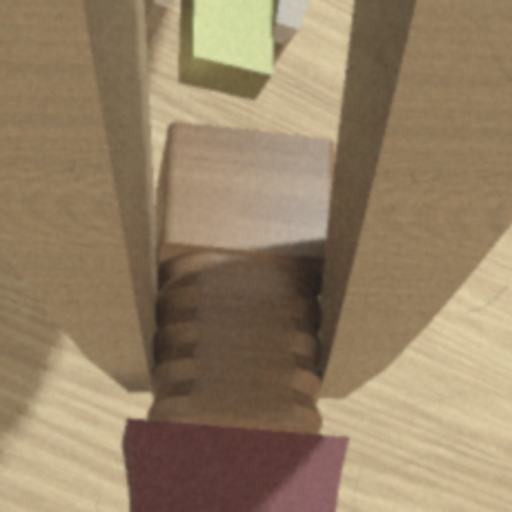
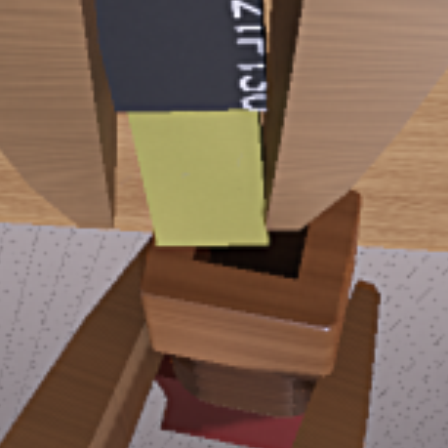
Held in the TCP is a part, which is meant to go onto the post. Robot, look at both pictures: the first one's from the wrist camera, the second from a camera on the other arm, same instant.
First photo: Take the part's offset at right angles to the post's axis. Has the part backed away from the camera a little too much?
Yes

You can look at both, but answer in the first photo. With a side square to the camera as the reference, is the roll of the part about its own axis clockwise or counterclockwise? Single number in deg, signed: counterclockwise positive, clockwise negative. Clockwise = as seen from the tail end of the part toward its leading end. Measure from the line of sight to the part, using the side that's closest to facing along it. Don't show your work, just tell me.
-8

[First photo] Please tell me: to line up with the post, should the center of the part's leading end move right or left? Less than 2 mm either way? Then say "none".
left

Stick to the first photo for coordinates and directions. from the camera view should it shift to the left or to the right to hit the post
to the left

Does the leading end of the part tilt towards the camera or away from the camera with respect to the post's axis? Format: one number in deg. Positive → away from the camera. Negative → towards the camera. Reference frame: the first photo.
0

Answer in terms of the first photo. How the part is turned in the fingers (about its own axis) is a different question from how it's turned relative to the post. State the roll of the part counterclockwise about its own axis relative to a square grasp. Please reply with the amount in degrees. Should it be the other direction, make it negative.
-8

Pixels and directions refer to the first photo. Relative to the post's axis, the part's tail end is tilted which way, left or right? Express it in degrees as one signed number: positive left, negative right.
+1

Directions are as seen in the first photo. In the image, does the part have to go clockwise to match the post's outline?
Yes.

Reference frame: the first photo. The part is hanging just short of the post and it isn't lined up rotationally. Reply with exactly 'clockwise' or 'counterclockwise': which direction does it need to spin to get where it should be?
clockwise
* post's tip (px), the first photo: [224, 78]
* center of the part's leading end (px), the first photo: [242, 164]
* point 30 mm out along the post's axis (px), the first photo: [222, 257]
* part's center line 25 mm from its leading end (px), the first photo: [237, 317]
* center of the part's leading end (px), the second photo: [251, 241]
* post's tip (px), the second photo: [212, 216]
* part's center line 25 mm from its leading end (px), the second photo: [254, 316]
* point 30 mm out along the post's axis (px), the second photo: [226, 312]
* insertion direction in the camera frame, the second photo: [-0.09, -0.39, -0.91]
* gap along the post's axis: 12.6 mm
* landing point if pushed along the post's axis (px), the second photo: [246, 197]
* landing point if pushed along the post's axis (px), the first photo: [243, 93]

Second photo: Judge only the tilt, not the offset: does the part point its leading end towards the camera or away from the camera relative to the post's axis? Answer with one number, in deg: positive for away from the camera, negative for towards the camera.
0
